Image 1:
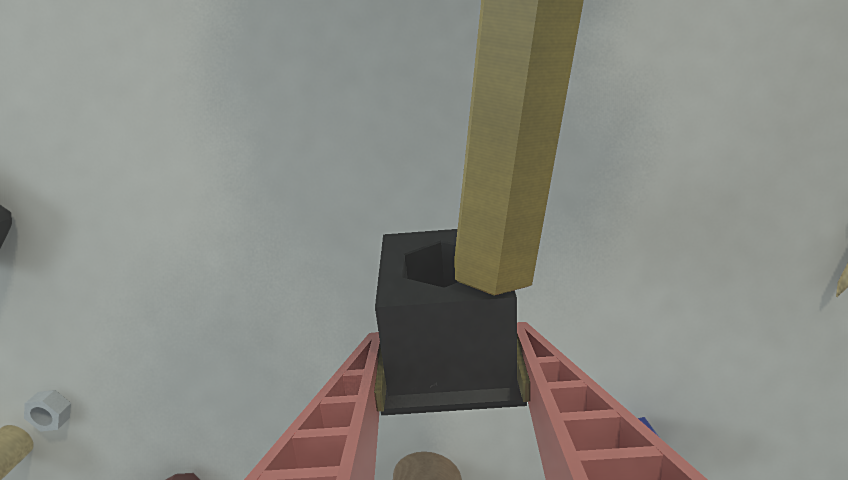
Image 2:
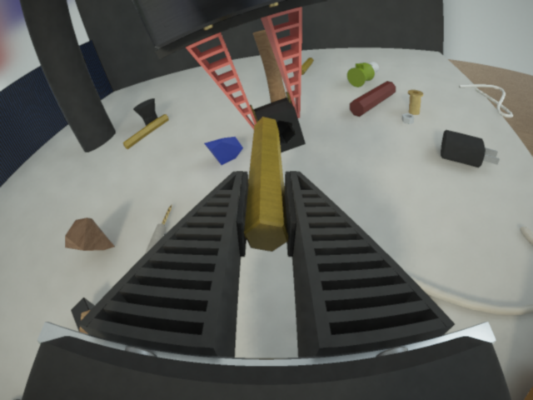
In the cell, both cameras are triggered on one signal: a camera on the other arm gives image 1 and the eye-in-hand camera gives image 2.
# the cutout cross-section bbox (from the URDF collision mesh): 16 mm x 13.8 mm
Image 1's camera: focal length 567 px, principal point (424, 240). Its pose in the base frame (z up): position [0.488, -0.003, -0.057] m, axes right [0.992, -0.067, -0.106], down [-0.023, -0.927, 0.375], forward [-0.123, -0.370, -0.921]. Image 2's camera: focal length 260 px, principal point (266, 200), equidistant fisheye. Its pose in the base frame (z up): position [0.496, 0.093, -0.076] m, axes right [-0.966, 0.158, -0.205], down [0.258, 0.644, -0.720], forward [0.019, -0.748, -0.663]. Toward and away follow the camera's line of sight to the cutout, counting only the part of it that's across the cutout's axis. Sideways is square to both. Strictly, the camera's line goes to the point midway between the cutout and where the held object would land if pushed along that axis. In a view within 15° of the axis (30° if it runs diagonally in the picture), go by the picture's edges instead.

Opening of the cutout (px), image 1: (442, 262)
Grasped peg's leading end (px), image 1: (491, 274)
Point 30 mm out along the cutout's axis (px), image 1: (430, 97)
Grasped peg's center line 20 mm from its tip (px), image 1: (507, 162)
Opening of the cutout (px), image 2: (282, 132)
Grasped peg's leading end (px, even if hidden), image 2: (266, 127)
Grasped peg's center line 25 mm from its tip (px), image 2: (266, 145)
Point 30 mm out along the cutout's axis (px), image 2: (293, 152)
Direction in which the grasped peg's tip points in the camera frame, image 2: [0.00, -0.61, 0.79]
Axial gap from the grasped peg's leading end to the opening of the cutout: 1.0 mm
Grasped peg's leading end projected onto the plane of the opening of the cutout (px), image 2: (266, 127)
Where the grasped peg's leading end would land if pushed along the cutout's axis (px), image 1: (491, 279)
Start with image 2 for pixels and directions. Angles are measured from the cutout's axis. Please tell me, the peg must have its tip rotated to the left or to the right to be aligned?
To the left.
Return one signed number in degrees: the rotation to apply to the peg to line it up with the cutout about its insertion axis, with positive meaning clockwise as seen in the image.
-2.9
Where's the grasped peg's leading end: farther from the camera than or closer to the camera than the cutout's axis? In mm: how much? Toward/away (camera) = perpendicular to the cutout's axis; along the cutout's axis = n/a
7.8 mm closer
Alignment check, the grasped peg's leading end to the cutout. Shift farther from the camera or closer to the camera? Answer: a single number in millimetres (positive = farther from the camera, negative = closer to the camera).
7.8
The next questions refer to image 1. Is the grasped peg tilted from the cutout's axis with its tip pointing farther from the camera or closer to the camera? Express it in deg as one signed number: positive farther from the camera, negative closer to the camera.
-1.3
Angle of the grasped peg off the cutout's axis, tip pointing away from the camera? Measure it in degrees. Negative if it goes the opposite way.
-1.3
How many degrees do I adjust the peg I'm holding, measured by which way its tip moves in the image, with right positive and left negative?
8.2°
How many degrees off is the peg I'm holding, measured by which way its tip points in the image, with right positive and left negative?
-8.2°
